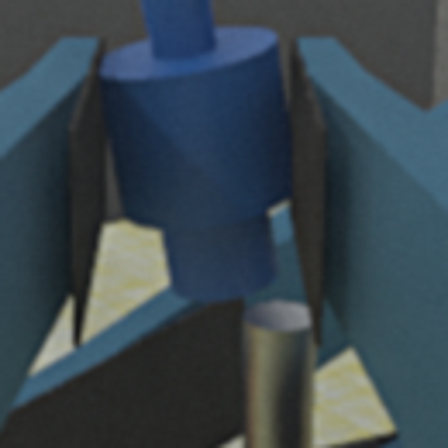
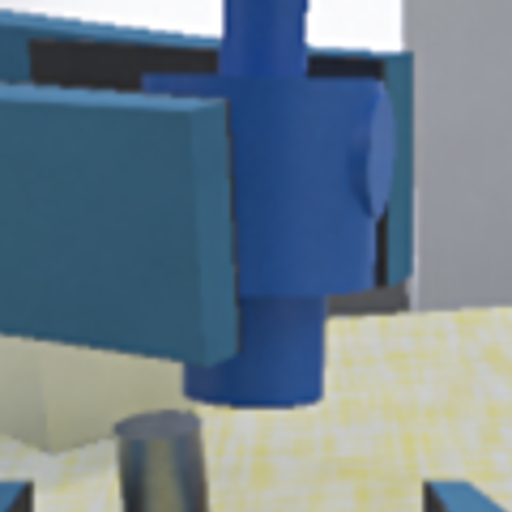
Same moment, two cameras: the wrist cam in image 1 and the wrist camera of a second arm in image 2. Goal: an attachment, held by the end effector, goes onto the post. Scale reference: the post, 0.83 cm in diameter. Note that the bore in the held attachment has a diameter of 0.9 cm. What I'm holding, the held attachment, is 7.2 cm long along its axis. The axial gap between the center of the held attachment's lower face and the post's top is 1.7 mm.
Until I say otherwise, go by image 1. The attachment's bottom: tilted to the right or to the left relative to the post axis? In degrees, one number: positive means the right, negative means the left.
+10
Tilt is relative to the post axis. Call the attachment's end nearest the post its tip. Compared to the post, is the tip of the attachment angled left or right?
Right.
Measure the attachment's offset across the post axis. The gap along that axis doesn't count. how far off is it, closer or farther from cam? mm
farther, 6 mm
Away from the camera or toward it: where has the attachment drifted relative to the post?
Away from it
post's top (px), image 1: (279, 316)
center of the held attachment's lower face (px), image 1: (225, 280)
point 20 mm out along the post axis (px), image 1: (282, 146)
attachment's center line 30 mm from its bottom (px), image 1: (181, 32)
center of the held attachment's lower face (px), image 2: (252, 396)
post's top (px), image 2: (157, 424)
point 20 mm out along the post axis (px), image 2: (134, 205)
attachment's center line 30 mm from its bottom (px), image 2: (263, 49)
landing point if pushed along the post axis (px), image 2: (254, 415)
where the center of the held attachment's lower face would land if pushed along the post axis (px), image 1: (225, 294)
